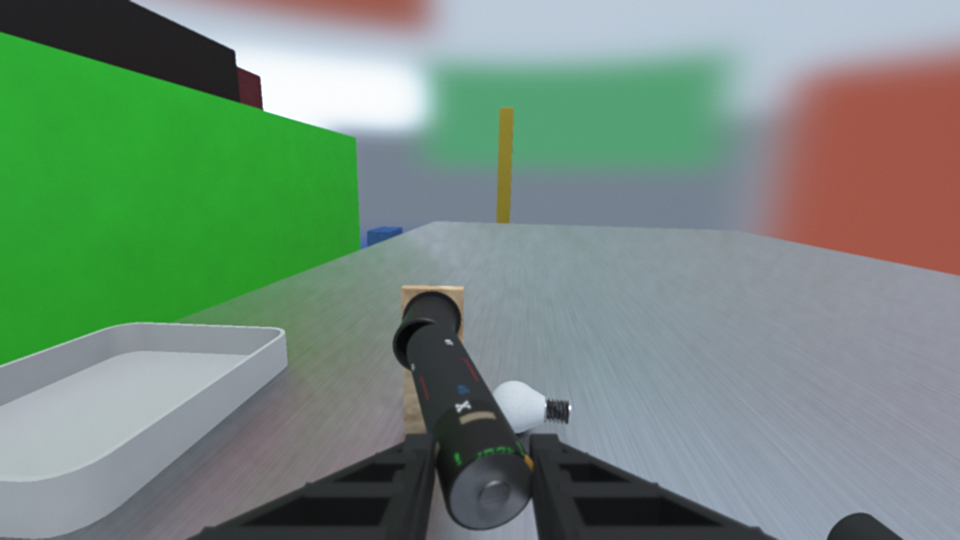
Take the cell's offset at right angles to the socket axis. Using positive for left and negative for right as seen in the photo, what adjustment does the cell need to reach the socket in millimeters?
+4.2 mm

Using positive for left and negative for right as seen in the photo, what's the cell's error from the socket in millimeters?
-4.2 mm

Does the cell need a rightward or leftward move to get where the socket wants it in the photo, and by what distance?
Leftward, 4.2 mm

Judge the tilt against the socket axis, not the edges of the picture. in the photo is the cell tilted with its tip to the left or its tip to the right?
left

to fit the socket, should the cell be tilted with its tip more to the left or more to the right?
right

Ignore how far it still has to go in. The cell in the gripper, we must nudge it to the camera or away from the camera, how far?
Away from the camera, 5.0 mm.
